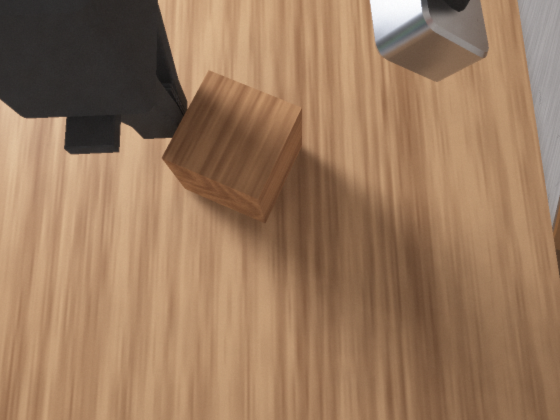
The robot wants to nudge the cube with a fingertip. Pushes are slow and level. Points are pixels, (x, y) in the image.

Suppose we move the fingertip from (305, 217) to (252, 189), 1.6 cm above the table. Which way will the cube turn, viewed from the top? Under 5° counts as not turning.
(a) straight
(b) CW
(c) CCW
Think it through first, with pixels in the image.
In the image, it goes mostly left.
The center of mass is at (238, 151). Projected to the push's height, it's at (240, 157).
The push's line passes below the center of mass.
Pushing left, below the center of mass, turns it clockwise.
Answer: b
